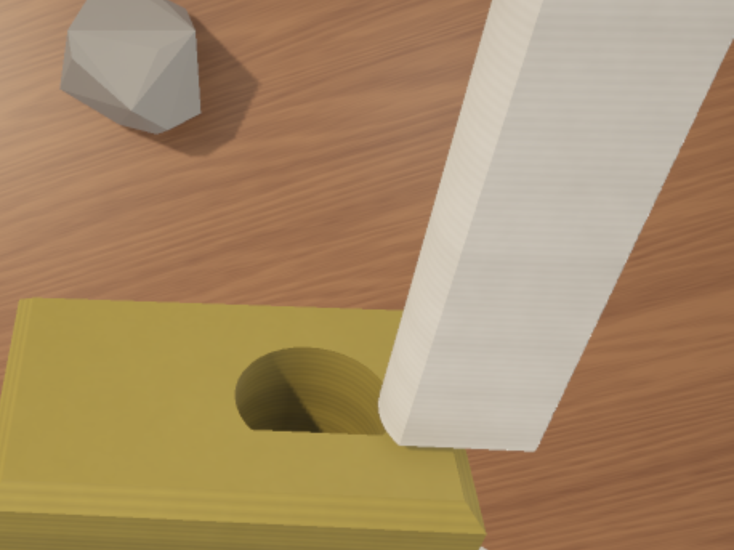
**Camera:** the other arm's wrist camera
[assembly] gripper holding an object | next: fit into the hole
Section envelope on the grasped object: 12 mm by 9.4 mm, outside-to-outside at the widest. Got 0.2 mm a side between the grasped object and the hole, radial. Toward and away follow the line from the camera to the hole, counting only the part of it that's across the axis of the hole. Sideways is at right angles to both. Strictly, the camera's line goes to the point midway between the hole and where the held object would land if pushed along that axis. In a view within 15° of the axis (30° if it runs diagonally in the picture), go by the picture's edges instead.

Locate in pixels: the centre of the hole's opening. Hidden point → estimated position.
[313, 399]

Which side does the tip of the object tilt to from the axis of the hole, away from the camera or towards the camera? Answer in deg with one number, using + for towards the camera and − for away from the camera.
0

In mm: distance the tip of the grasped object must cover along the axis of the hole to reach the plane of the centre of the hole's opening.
1.1 mm

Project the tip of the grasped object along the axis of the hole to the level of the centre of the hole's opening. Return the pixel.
[454, 425]

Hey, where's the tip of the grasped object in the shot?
[458, 415]

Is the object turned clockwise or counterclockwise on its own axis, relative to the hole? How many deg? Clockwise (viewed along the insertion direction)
0°

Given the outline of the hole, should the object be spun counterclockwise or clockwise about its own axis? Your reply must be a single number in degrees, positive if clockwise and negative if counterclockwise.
0

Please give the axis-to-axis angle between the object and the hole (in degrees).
0
